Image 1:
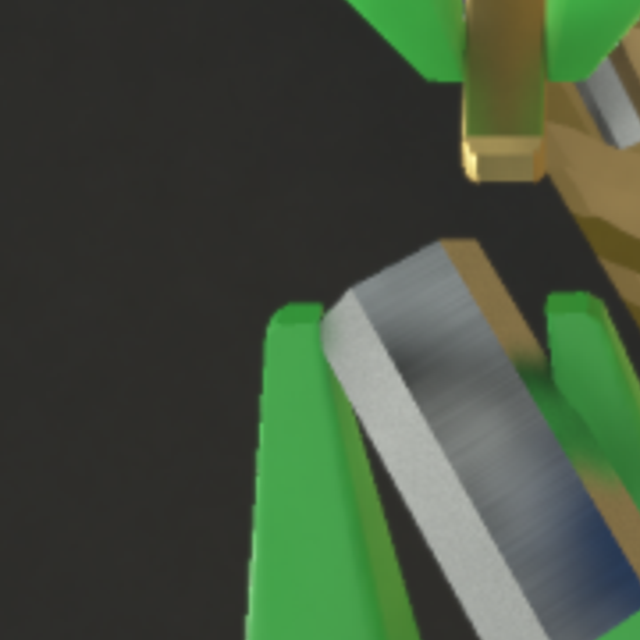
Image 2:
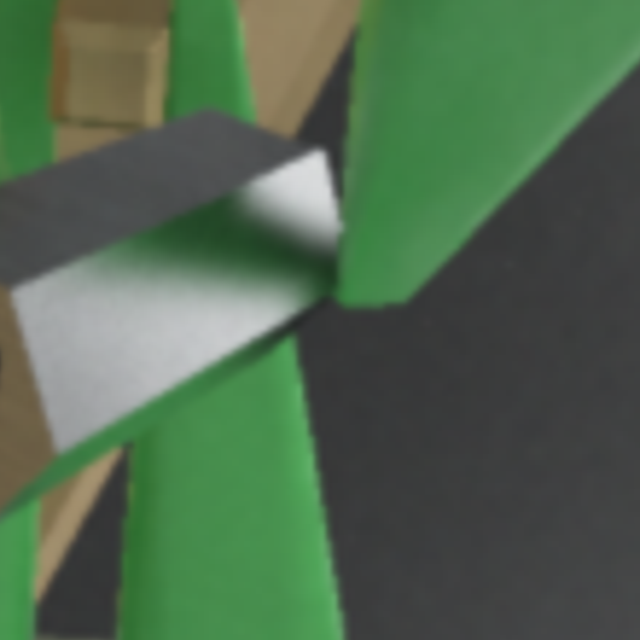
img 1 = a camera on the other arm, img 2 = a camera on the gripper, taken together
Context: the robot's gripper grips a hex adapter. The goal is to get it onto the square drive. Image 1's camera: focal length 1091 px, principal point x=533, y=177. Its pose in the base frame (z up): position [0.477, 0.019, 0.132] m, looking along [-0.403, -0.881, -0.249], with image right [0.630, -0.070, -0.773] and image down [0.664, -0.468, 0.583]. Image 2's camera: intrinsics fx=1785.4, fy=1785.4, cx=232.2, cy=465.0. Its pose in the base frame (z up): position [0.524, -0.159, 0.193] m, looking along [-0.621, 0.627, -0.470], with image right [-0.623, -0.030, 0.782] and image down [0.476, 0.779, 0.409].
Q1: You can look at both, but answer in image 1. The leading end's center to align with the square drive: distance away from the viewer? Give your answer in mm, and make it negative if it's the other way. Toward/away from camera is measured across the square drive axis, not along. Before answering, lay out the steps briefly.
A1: Image 1: leading end at x=394, y=282, square drive at x=504, y=168
Image 2: leading end at x=243, y=230, square drive at x=107, y=85
Let g be the gap along the axis, d the offset away from image 1's camera, and s the offset to the right in image 1
s ≈ -11.6 mm
In image 1 it looks 12.1 mm out along the axis: 0.88 g + 0.48 d + 0.03 s = 12.1
In image 2 it looks 9.7 mm out along the axis: 0.45 g - 0.89 d - 0.05 s = 9.7
Solving: g = 15.5 mm, d = -2.4 mm
Answer: 2.4
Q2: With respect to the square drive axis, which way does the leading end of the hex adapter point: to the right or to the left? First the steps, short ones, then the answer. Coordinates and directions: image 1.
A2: Leading end at x=394, y=282
30 mm back along its center line: x=542, y=538
If it were straight, that would be at x=375, y=583
The difference has a component of 166.3 px to the right
At about 10.46 px/mm, that's 166.3 / 10.46 = 15.9 mm
Its tail end leans asin(15.9 / 30) = 32° that way, so its leading end points to the left
Answer: Left
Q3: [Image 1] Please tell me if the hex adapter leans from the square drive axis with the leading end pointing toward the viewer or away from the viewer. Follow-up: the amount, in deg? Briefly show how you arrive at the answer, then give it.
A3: If it were straight, the hex adapter would be seen about 68° from end-on
It's seen about 78° from end-on
Its tail end leans 78 - 68 = 10° away from the viewer, so its leading end points toward the viewer
Answer: 10° toward
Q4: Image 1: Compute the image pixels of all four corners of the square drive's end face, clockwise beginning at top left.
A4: x=468, y=152, x=539, y=152, x=538, y=184, x=472, y=184
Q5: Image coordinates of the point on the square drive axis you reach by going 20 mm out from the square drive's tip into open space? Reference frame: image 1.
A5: x=502, y=334
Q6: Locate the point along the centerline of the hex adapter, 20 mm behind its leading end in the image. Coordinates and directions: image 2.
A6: x=102, y=300
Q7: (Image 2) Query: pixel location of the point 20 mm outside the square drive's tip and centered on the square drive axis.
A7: x=95, y=211
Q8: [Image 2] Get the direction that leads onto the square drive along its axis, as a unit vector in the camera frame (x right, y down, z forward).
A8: [-0.01, -0.63, 0.78]
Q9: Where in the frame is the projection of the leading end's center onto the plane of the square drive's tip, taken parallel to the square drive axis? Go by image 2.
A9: x=240, y=134
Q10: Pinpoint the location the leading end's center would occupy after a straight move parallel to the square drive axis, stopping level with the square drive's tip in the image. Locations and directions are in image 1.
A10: x=402, y=154
